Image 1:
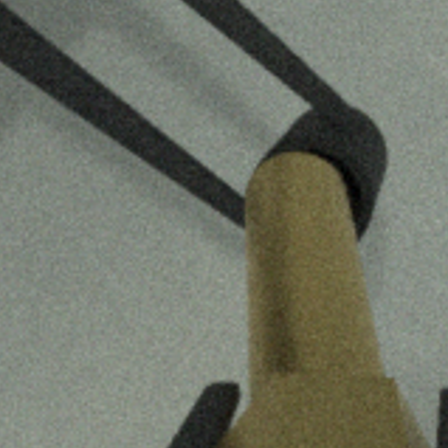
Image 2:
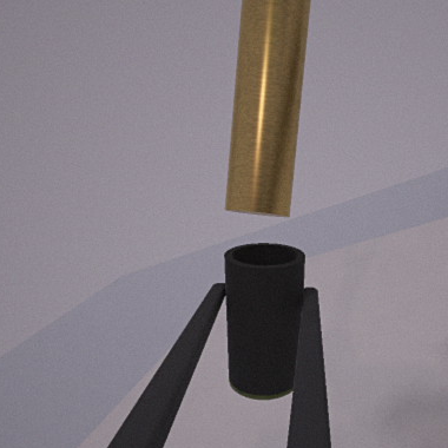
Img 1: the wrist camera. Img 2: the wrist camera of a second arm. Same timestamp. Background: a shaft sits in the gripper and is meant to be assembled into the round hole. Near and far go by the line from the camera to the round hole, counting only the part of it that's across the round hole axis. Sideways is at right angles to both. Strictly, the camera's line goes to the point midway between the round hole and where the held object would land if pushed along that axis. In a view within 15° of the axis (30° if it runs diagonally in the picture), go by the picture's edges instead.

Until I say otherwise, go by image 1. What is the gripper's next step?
Swing the shaft's back end 15° left and 5° towards the camera, pivoting on its leading end. Shift the shaft 2.4 mm right and 2.2 mm away from the camera. Then slide it straight in.
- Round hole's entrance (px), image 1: (311, 200)
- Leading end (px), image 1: (296, 200)
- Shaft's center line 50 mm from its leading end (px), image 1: (312, 344)
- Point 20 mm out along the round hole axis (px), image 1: (296, 225)
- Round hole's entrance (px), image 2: (265, 254)
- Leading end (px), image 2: (257, 213)
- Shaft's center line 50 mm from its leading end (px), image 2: (273, 38)
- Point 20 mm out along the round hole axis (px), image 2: (265, 191)
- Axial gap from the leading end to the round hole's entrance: 13.6 mm
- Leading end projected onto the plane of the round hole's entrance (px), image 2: (257, 256)
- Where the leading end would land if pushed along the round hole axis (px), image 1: (306, 185)
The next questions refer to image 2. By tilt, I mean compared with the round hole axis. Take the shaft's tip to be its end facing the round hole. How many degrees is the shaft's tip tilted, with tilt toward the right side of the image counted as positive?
-5°
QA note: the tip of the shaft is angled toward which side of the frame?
Left
